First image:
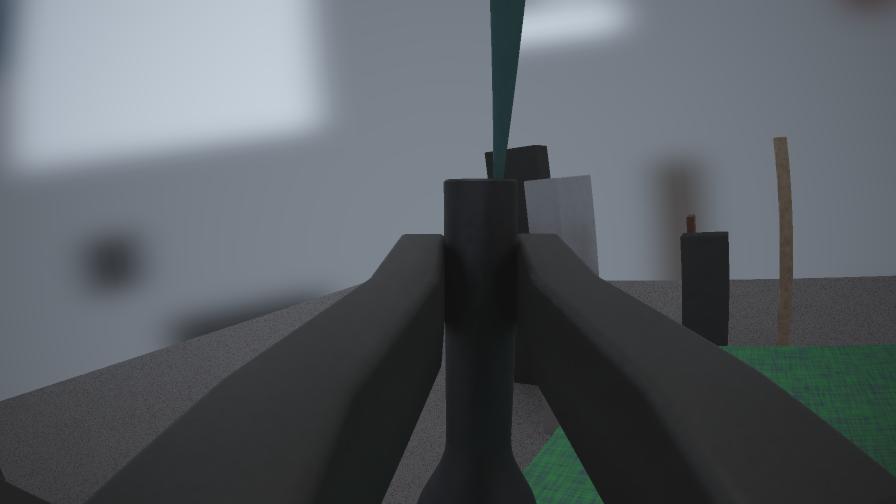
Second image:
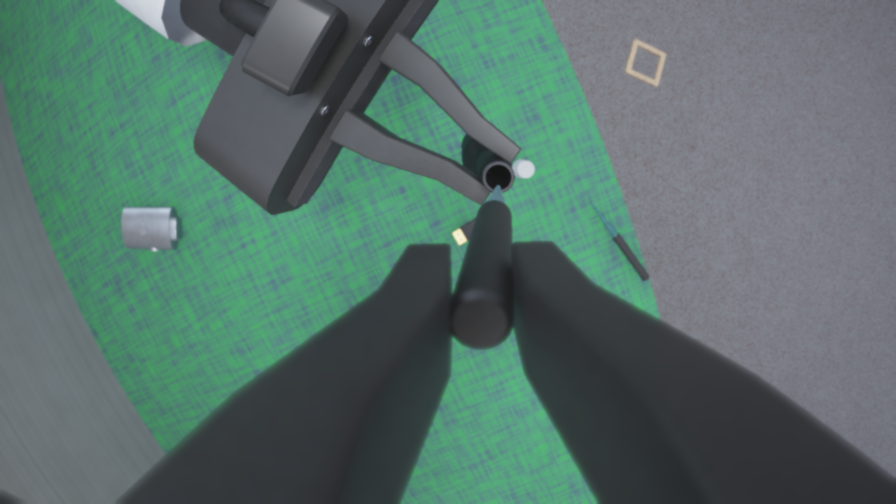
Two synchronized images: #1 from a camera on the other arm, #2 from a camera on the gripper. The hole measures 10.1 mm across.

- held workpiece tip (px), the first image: [498, 178]
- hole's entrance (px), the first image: [480, 179]
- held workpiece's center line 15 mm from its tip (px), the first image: [503, 95]
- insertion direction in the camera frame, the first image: [0.01, 0.99, 0.13]
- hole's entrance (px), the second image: [498, 177]
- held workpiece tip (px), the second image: [498, 187]
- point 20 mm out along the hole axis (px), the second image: [503, 185]
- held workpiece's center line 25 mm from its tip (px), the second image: [496, 200]
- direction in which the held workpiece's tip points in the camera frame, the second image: [0.13, -0.31, 0.94]
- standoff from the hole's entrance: 0 mm
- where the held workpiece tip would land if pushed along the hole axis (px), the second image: [498, 187]
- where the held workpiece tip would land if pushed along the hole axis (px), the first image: [498, 179]
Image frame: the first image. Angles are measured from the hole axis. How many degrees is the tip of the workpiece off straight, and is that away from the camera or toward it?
4°, away from the camera
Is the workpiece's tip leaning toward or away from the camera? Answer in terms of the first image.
It's leaning away from the camera.
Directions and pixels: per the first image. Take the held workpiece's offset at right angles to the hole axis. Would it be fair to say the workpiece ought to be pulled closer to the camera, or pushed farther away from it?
pulled
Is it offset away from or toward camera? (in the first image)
Away
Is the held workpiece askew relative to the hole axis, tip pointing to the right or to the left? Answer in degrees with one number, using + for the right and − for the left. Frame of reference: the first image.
-4
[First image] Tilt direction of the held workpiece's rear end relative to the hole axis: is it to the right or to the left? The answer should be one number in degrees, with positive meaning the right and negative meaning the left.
4
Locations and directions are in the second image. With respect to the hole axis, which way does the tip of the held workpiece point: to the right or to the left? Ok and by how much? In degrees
6° right
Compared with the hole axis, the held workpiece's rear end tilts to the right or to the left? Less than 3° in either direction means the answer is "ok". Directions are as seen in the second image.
left
